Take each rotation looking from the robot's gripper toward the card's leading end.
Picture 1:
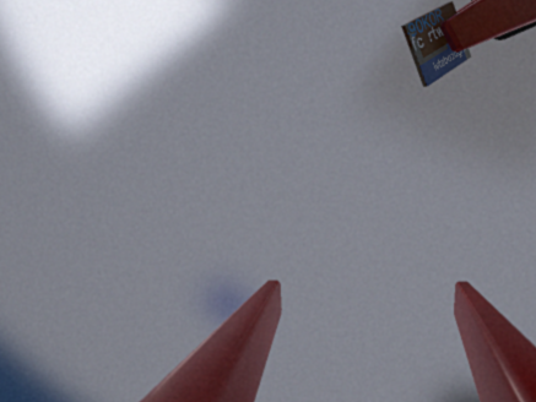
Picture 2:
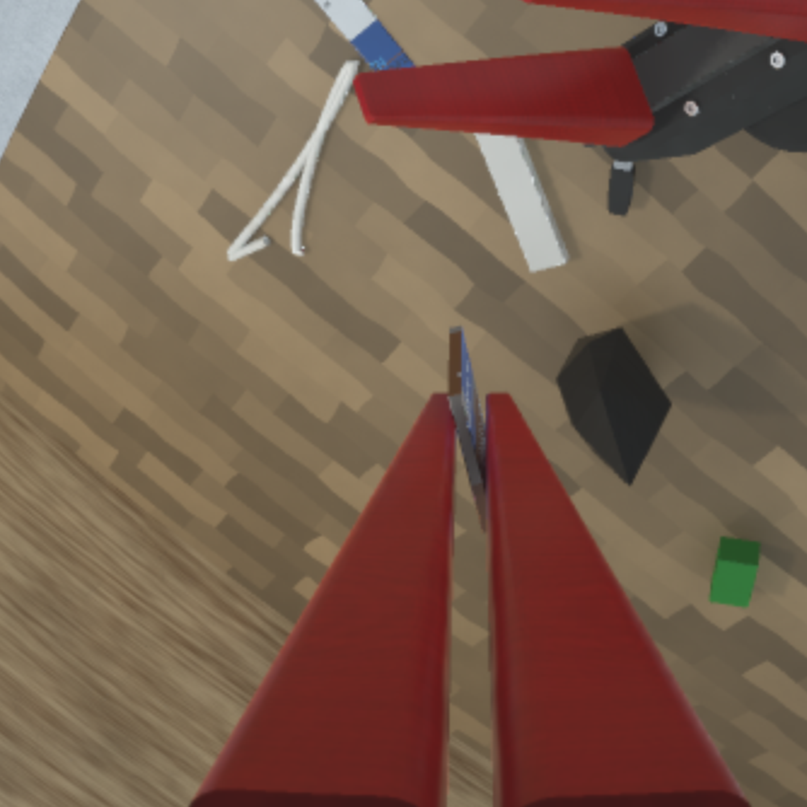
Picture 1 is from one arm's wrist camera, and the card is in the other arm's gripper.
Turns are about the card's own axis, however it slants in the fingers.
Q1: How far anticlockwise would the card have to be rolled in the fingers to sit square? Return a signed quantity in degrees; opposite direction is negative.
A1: -13
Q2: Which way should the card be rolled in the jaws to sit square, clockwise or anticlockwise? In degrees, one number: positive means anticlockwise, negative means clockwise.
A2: -13
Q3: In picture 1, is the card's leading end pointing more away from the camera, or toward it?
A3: toward
